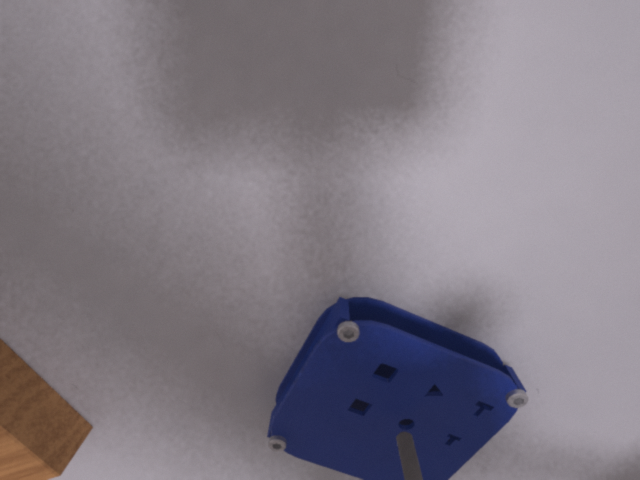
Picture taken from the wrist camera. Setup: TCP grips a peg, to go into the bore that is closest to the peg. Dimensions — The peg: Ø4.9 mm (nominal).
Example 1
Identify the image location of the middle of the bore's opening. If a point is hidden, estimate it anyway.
[406, 424]
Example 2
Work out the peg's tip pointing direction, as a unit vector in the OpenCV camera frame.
[0.00, -0.45, 0.89]
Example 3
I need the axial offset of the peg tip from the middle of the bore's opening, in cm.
0.5 cm
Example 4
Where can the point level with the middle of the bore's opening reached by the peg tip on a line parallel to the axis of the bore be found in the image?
[400, 419]
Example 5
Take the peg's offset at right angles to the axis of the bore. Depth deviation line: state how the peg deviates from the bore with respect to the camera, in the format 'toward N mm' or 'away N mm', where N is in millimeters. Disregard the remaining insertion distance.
toward 2 mm
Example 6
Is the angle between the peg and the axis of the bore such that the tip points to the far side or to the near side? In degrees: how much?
near side, 2°
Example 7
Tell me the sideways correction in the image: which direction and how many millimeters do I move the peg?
Right, 2 mm
